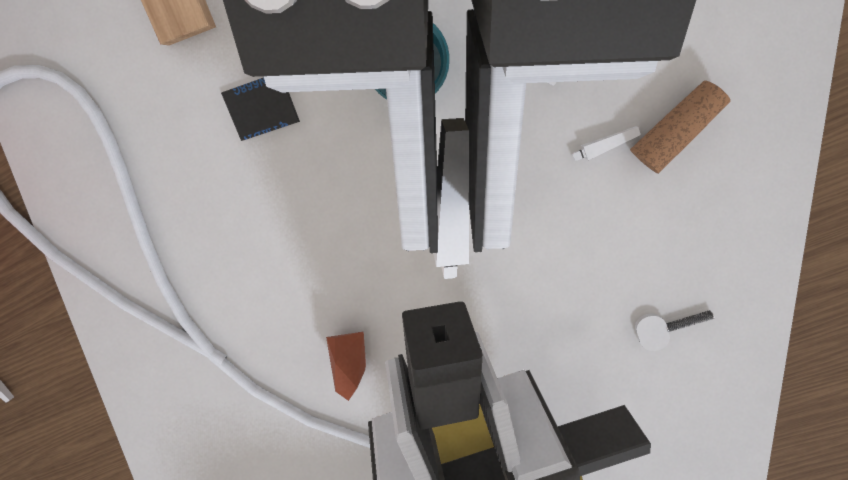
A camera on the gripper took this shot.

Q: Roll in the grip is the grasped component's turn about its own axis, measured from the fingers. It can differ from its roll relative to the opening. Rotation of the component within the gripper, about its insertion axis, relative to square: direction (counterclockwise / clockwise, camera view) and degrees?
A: counterclockwise, 8.6°
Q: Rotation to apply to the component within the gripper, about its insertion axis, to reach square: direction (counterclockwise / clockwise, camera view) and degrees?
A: clockwise, 8.6°
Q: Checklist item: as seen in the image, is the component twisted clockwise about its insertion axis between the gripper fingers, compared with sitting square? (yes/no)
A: No
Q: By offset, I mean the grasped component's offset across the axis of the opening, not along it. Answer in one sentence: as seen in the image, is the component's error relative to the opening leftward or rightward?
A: Its error is rightward.
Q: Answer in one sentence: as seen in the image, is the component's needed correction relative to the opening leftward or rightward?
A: Its needed correction is leftward.
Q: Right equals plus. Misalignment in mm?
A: 2 mm
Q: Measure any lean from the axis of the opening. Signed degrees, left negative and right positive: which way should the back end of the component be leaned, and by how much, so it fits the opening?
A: -2.2°
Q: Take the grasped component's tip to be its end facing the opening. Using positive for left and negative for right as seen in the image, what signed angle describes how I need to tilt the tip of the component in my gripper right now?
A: -2.2°
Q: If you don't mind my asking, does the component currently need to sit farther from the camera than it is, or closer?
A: farther
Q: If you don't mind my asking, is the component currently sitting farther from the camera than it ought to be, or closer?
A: closer
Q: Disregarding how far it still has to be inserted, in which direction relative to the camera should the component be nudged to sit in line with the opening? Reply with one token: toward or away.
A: away
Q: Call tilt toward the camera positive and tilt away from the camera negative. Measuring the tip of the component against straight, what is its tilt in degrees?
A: -1.7°
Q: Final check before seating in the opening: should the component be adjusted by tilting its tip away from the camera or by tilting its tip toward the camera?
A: It should be adjusted by tilting its tip 1.7° toward the camera.
